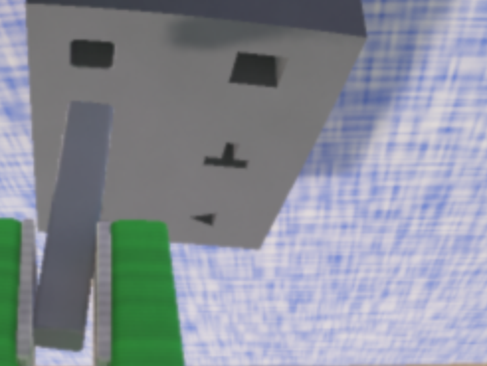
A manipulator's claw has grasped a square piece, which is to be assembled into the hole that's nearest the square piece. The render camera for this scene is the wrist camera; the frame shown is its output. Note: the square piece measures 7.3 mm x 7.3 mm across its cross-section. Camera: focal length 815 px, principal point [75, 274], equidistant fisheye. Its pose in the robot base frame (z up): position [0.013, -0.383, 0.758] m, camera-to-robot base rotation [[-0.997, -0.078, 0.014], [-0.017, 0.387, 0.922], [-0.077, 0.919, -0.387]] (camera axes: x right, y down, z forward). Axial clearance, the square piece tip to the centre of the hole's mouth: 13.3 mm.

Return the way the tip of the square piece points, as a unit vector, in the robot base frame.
[-0.05, 0.09, -0.99]
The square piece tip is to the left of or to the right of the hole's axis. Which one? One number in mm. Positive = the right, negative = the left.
0.5
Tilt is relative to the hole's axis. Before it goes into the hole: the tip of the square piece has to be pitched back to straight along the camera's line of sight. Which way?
Toward the lens
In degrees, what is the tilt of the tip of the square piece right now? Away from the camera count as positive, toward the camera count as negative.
+5°
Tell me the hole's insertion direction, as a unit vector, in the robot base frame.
[0.00, 0.00, -1.00]
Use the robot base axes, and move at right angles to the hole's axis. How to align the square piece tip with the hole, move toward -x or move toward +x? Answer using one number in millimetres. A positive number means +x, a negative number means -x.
0.5
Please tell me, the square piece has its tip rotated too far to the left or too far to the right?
Too far to the right.
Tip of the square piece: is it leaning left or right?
Right.
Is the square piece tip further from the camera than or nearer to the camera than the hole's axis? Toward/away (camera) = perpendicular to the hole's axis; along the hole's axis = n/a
Nearer
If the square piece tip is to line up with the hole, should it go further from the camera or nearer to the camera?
Further
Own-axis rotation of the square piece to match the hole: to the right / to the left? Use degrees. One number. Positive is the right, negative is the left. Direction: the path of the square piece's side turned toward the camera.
0
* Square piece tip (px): [90, 115]
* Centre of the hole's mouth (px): [92, 54]
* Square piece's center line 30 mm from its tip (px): [66, 279]
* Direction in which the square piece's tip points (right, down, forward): [0.12, -0.88, 0.47]
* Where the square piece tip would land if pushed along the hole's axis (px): [95, 51]
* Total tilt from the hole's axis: 6°
